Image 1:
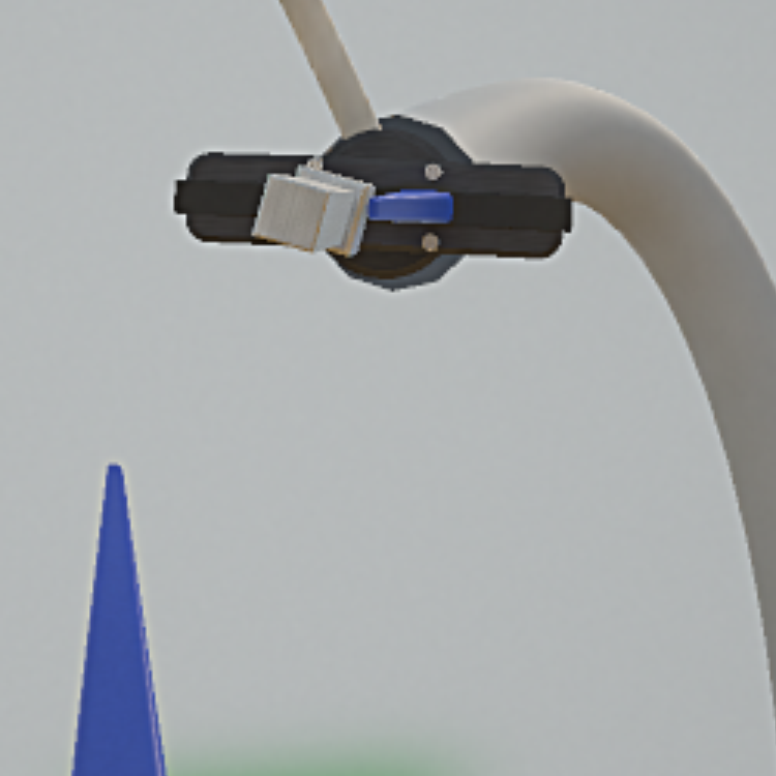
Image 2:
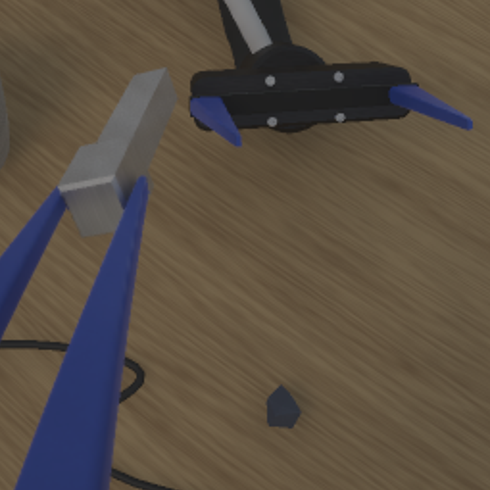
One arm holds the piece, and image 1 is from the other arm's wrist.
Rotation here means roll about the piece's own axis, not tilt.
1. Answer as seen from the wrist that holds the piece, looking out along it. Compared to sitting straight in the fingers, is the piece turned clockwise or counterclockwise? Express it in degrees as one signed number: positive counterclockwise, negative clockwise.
14
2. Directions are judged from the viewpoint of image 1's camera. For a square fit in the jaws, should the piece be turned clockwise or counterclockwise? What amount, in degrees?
counterclockwise, 14°
